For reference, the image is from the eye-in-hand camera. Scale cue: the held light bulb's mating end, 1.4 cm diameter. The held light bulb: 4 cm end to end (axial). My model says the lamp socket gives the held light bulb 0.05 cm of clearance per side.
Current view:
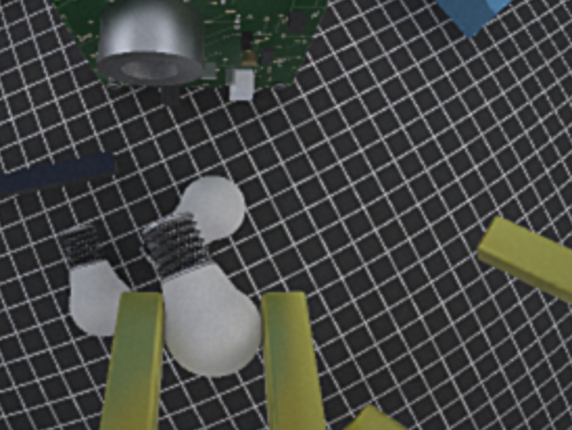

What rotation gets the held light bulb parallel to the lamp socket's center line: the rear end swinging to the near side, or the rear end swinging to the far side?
far side
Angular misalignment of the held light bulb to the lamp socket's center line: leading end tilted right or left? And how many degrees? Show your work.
Leading end at (167, 222)
30 mm back along its center line: (215, 335)
If it were straight, that would be at (166, 342)
The difference has a component of 48.0 px right
At about 4.26 px/mm, that's 48.0 / 4.26 = 11.3 mm
Its rear end leans asin(11.3 / 30) = 22° that way, so its leading end points left
=> 22° left
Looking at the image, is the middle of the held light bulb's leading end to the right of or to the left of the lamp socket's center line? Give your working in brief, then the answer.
Leading end at (167, 222), lamp socket at (150, 70)
Gap along the axis ≈ 39.5 mm
Pushed straight in, it lands at (170, 70)
Its miss has a component of 20.4 px right
Scale that way ≈ 3.81 px/mm
Offset = 20.4 / 3.81 = 5.4 mm
=> right
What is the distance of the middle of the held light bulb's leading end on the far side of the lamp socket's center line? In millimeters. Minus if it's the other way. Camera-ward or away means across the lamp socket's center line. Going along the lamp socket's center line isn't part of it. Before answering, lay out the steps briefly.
Leading end at (167, 222), lamp socket at (150, 70)
Gap along the axis ≈ 39.5 mm
Pushed straight in, it lands at (170, 70)
Its miss has a component of 0.9 px to the near side
Scale that way ≈ 1.22 px/mm
Offset = 0.9 / 1.22 = 0.7 mm
=> -0.7
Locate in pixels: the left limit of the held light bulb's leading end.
(141, 231)
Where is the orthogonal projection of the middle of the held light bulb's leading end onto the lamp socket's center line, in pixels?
(145, 222)
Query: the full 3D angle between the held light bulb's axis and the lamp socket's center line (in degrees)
24
